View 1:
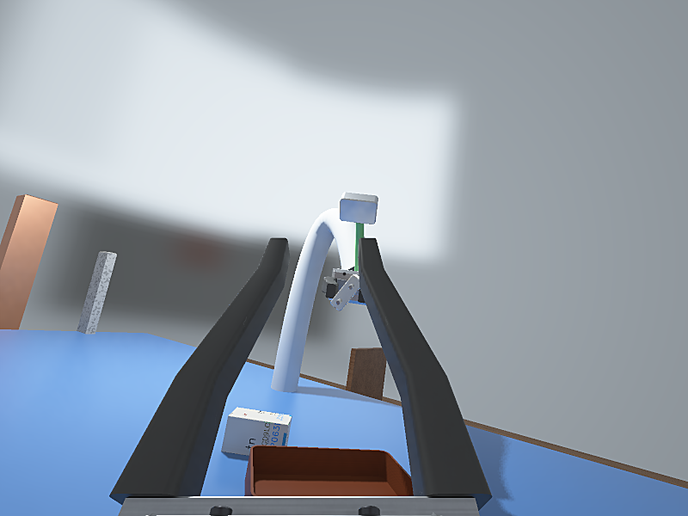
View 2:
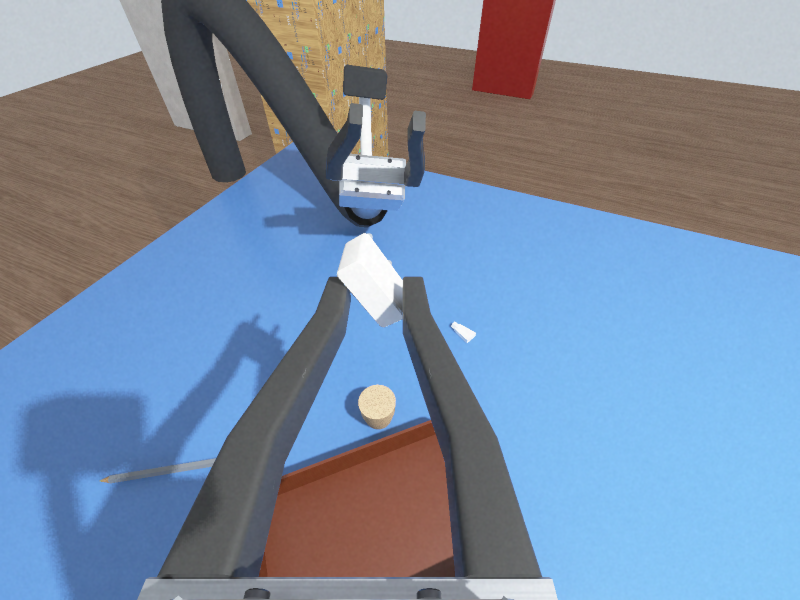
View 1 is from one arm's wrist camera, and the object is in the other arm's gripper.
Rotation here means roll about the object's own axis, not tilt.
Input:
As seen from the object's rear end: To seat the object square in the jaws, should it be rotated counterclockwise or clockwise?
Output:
Clockwise
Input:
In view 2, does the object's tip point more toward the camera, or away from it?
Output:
Away
